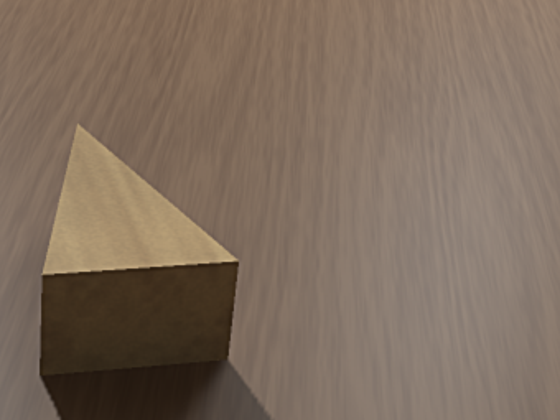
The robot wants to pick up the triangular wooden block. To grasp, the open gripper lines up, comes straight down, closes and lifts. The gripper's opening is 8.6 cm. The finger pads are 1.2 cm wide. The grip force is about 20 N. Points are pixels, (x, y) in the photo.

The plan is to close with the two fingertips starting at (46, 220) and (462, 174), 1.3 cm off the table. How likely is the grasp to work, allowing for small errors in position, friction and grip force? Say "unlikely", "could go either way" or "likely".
could go either way
